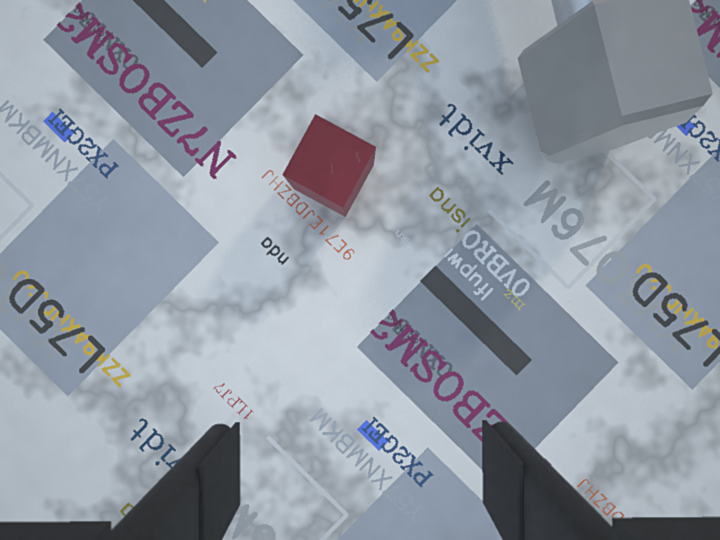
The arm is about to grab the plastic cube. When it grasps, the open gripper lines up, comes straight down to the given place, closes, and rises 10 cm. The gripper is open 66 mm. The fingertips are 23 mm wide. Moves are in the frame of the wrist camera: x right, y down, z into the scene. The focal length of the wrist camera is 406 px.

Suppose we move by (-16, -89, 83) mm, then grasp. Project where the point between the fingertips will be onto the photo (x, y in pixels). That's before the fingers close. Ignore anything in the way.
(326, 193)

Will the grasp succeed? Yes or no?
Yes
